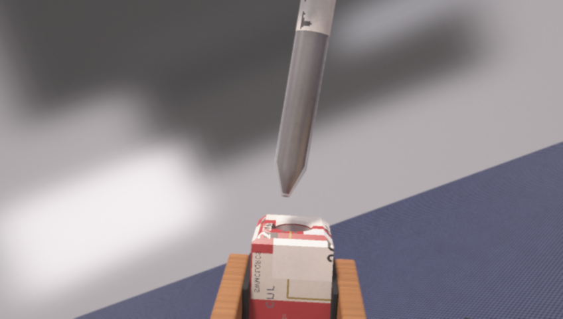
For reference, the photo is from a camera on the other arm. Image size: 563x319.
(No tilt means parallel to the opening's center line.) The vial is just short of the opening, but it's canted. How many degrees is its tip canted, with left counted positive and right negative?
+7°

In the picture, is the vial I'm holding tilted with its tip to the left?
Yes

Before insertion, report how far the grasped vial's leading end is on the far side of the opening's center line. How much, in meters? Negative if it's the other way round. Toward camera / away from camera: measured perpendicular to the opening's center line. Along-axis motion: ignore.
-0.0010

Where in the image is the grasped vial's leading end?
(285, 196)

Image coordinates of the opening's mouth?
(293, 225)

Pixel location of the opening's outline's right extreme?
(311, 226)

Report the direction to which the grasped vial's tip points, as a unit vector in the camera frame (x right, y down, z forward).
[-0.16, 0.98, 0.09]

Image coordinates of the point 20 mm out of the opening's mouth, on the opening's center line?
(296, 149)

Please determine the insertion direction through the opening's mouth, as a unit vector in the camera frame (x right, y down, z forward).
[-0.04, 0.99, 0.13]

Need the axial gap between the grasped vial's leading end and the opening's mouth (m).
0.0080 m

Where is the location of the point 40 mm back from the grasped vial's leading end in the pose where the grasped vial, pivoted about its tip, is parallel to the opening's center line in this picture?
(292, 37)

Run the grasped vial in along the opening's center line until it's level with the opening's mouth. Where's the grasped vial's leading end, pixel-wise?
(283, 226)

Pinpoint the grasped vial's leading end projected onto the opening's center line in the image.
(294, 195)
